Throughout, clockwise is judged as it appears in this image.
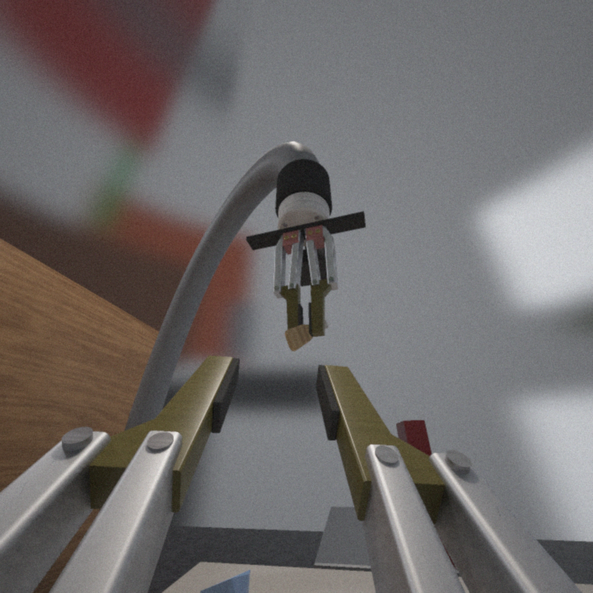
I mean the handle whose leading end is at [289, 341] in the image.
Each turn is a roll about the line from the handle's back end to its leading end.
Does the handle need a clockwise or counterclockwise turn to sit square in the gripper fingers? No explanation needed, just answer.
clockwise
